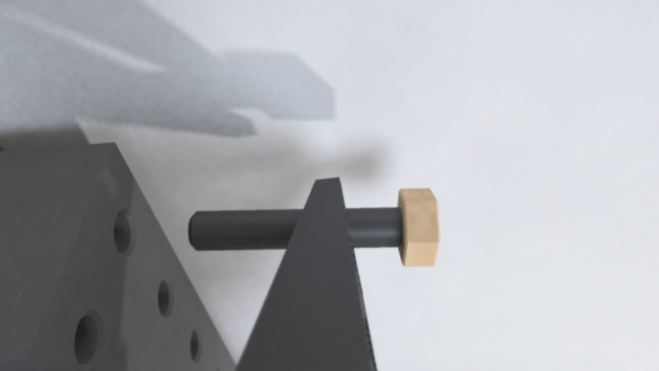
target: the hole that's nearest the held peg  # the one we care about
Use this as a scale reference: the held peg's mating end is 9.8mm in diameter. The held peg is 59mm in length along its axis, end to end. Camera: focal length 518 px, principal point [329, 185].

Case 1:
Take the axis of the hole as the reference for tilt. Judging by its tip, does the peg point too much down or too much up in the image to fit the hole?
up
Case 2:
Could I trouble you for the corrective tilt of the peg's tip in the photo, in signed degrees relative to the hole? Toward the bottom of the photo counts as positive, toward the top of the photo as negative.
+2.6°
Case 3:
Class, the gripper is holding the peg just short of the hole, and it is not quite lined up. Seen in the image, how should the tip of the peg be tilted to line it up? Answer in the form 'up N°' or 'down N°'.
down 2.6°
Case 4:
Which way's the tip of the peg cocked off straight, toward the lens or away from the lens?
Toward
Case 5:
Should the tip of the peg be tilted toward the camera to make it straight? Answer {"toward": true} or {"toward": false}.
{"toward": false}
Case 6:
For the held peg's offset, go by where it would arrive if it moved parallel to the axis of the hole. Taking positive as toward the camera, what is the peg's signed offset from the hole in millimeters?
+1.1 mm
